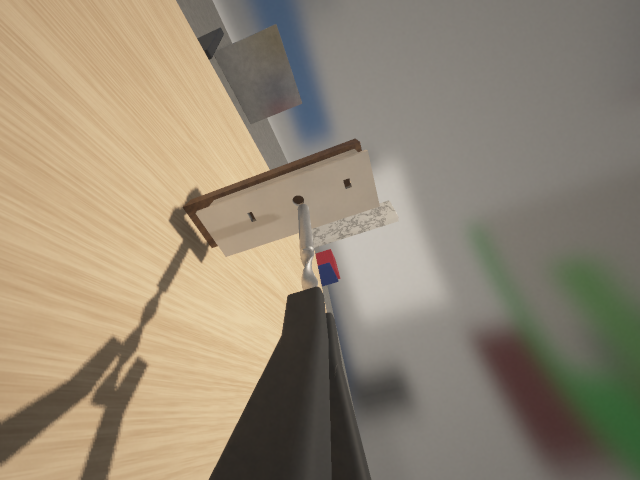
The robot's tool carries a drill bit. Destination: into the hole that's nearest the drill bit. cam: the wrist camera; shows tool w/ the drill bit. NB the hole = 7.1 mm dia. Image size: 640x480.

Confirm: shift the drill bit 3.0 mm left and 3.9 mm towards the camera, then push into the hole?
No. Tilt the drill bit's back end 2 deg left and 7 deg towards the camera, pivoting on its leading end. Then make that move, and slide it straight in.
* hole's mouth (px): [298, 200]
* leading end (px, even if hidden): [303, 208]
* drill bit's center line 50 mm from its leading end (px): [308, 268]
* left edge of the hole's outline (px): [292, 200]
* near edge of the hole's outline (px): [298, 195]
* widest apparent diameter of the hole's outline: 12 px
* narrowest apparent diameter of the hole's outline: 11 px
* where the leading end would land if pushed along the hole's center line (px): [303, 206]
